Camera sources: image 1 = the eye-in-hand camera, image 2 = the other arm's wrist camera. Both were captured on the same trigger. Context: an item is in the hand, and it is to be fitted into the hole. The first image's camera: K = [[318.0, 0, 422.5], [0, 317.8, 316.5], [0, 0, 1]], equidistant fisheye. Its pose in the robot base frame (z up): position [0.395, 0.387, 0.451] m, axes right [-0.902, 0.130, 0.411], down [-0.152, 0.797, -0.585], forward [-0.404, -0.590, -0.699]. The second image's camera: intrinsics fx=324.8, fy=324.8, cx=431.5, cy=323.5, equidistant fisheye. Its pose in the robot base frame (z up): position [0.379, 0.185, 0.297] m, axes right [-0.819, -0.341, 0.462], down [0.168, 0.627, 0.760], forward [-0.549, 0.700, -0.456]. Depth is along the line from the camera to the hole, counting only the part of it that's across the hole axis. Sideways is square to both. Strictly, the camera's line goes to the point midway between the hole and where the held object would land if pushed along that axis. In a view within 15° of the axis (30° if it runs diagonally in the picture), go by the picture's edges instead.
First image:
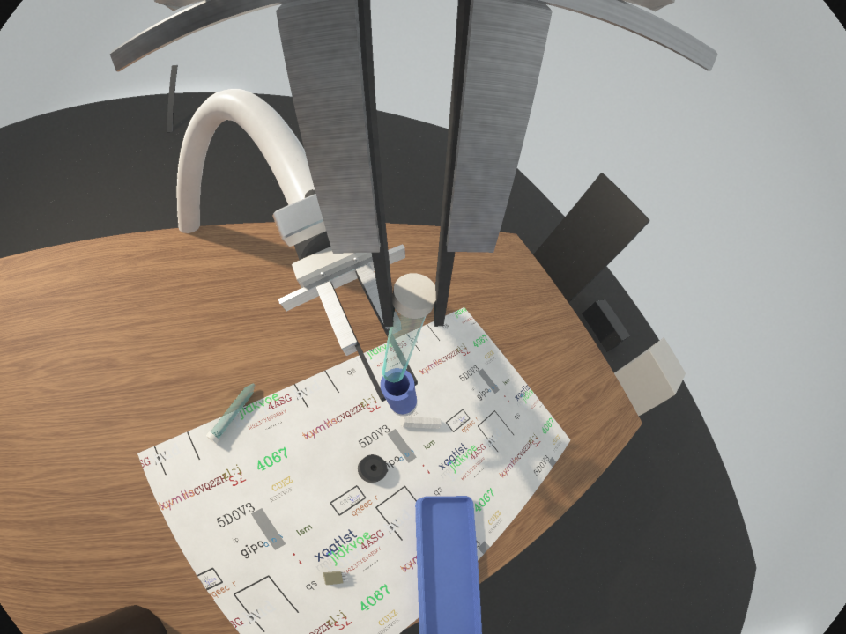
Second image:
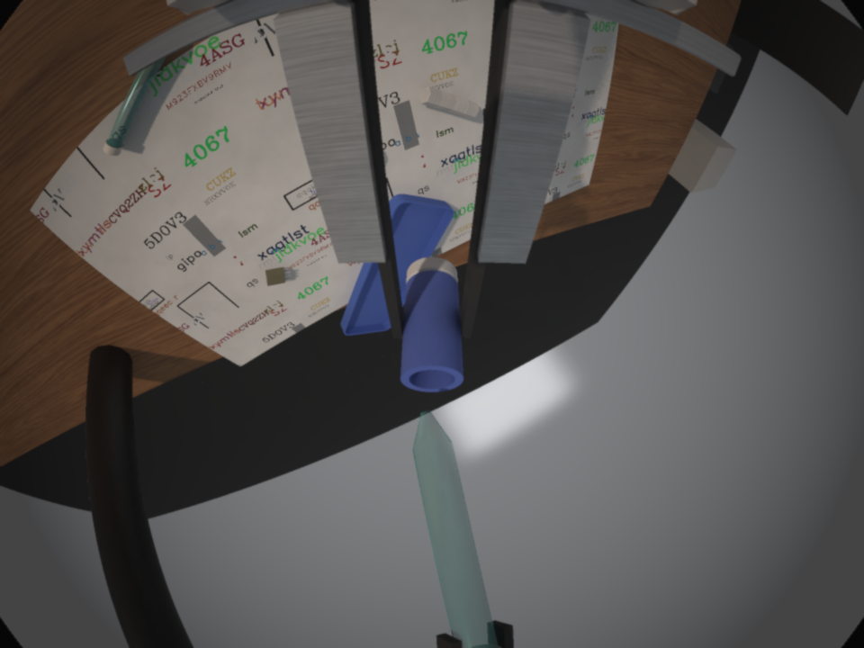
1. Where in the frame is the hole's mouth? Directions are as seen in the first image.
(397, 384)

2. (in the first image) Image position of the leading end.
(391, 378)

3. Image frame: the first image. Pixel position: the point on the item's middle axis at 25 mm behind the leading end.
(395, 365)

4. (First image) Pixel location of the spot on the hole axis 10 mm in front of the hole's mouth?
(395, 379)

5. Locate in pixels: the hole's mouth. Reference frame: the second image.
(432, 380)

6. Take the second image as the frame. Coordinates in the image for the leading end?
(425, 412)

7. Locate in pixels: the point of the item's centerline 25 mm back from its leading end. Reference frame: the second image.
(438, 476)

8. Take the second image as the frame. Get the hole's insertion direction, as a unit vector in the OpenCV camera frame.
[0.00, -0.82, 0.57]

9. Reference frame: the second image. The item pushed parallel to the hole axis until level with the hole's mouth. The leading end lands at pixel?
(426, 379)

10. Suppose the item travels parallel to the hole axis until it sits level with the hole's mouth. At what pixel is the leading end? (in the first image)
(393, 384)

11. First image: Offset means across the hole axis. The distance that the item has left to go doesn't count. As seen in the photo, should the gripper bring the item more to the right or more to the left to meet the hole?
It should bring it more to the right.

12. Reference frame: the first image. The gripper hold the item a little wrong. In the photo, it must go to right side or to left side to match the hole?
Right side

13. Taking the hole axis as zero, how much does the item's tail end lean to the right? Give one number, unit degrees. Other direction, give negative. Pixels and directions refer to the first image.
12

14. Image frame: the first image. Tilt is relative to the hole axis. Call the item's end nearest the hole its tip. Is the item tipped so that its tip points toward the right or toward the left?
Its tip points toward the left.

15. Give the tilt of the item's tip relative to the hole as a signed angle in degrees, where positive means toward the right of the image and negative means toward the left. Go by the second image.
-11°

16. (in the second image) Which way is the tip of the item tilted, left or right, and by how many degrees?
Left, 11 degrees
